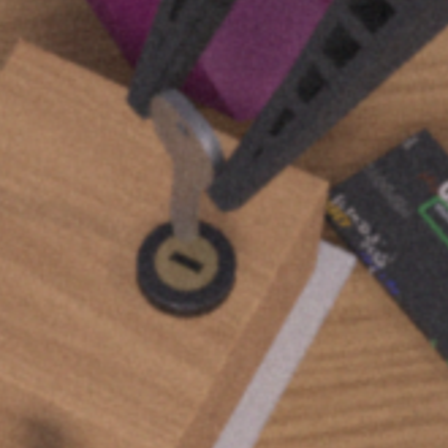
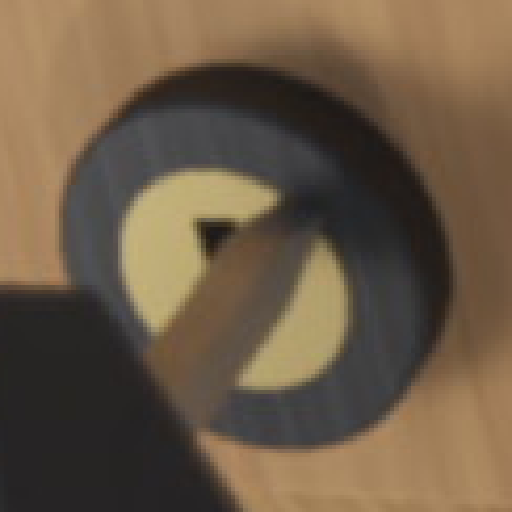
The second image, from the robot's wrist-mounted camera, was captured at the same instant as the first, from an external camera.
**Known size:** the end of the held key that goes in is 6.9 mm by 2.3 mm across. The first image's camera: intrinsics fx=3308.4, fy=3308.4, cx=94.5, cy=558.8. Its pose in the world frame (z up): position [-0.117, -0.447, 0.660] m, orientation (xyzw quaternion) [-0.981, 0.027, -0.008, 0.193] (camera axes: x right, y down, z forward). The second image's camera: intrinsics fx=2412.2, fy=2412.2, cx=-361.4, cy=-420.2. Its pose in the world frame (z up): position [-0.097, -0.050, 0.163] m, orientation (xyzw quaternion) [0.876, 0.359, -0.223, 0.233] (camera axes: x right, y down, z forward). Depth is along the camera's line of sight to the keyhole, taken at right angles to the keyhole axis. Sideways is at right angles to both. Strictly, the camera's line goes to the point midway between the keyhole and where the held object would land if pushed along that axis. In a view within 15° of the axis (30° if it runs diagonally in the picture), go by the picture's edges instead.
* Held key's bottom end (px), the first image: (182, 235)
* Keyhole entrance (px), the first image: (186, 262)
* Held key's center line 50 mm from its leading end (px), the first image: (189, 114)
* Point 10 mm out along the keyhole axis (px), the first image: (188, 239)
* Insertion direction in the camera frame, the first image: [0.00, 0.38, 0.93]
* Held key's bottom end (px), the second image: (298, 220)
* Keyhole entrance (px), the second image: (231, 280)
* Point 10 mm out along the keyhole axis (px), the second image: (160, 372)
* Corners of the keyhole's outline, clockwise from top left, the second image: (192, 218), (236, 218), (270, 341), (225, 340)
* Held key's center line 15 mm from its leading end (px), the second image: (193, 362)
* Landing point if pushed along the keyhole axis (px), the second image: (299, 219)
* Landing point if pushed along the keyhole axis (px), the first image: (182, 236)

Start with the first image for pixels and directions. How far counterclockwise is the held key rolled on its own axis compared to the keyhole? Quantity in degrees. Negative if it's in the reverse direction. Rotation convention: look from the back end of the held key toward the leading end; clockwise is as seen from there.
-24.9

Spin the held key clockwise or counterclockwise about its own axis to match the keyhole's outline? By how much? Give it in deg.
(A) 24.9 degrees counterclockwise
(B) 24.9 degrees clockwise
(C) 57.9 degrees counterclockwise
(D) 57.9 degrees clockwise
A

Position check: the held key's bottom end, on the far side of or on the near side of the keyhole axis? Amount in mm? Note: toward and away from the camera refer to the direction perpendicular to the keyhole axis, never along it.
Far side, 6.0 mm

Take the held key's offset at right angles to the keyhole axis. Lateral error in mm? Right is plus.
-1.2 mm

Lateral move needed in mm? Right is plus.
1.2 mm

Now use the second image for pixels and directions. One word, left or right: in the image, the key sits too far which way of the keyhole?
right

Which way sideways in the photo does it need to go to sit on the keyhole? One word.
left
